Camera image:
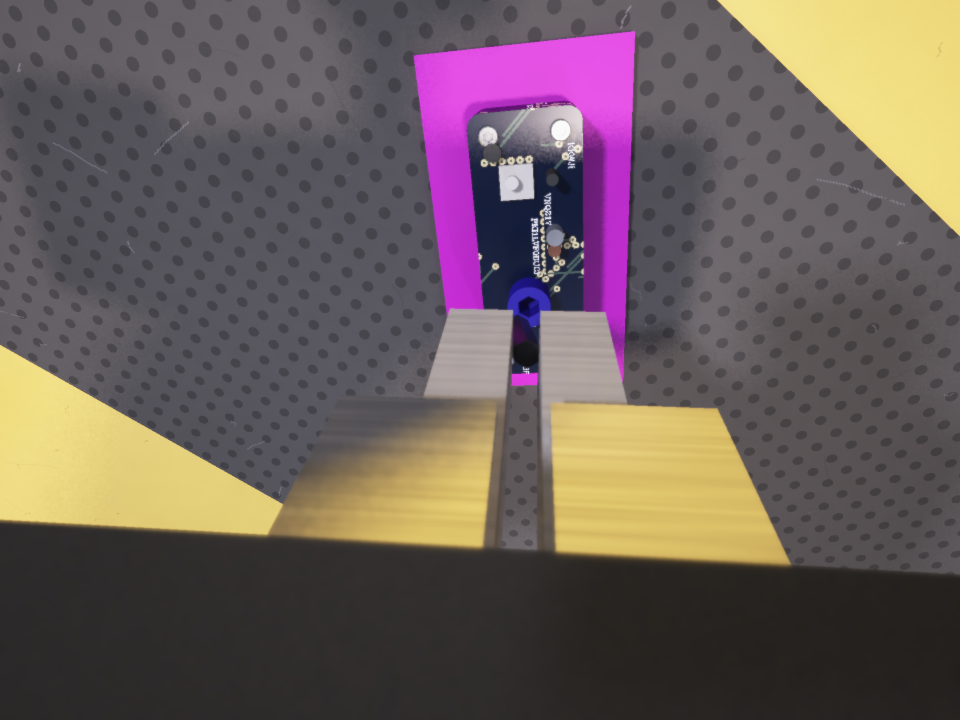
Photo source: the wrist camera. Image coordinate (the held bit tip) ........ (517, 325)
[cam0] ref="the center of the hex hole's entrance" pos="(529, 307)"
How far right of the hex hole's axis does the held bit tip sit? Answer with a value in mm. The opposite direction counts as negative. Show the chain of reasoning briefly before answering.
Leading end at (517, 325), hex hole at (529, 307)
Gap along the axis ≈ 17.1 mm
Pushed straight in, it lands at (519, 300)
Its miss has a component of 10.2 px left
Scale that way ≈ 3.61 px/mm
Offset = 10.2 / 3.61 = 2.8 mm
So: -2.8
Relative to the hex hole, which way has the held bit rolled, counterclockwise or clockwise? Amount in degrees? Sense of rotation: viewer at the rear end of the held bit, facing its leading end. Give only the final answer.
clockwise, 5 degrees
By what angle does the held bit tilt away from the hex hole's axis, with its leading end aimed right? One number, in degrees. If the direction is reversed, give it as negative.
-4
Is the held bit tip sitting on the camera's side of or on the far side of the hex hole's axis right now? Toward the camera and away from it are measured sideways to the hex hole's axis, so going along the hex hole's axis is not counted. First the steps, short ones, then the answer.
Leading end at (517, 325), hex hole at (529, 307)
Gap along the axis ≈ 17.1 mm
Pushed straight in, it lands at (519, 300)
Its miss has a component of 7.1 px towards the camera
Scale that way ≈ 3.36 px/mm
Offset = 7.1 / 3.36 = 2.1 mm
So: camera's side
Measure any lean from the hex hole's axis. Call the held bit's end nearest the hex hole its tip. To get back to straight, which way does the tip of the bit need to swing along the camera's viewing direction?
Toward the camera
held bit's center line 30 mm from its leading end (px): (525, 349)
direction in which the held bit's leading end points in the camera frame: [0.01, -0.24, 0.97]
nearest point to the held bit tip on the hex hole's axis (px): (528, 333)
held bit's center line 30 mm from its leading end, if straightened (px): (512, 385)
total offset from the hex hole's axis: 3.5 mm
